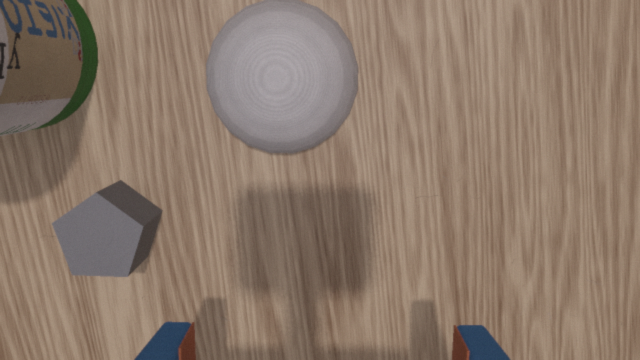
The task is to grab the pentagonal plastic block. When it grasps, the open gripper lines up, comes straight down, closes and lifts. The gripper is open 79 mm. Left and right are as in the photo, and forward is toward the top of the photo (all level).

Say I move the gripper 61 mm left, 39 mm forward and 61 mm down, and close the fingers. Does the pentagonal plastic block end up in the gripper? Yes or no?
No

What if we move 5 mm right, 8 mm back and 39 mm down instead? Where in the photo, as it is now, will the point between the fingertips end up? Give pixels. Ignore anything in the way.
[337, 320]

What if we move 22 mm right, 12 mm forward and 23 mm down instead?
[387, 286]
